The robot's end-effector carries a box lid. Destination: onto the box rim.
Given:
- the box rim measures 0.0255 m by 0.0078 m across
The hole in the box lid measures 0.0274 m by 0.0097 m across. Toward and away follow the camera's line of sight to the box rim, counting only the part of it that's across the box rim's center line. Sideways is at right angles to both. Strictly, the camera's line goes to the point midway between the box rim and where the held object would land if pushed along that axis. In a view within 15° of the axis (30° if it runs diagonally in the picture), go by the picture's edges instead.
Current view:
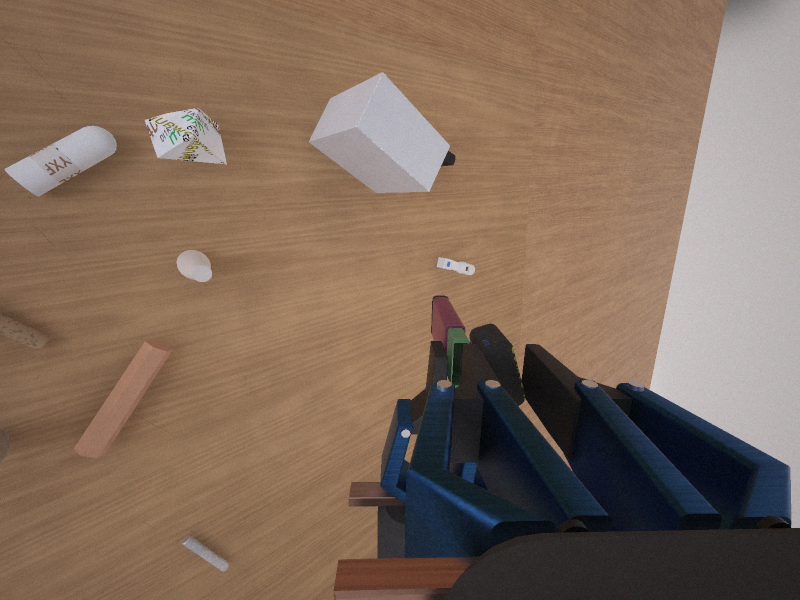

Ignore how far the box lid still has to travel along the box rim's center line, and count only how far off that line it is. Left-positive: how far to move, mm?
14.6 mm

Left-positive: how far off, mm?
-14.6 mm

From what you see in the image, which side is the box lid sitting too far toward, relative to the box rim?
The right

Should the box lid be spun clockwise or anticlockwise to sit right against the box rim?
clockwise

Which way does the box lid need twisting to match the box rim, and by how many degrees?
Clockwise, 19°

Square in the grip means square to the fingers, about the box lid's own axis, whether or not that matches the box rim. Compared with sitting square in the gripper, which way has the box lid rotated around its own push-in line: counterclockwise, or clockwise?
It has rotated counterclockwise, by 19 degrees.

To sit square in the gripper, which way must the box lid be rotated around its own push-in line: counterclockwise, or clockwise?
It must be rotated clockwise, by 19 degrees.

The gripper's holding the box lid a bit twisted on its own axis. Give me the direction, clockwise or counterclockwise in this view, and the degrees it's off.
Counterclockwise, 19°
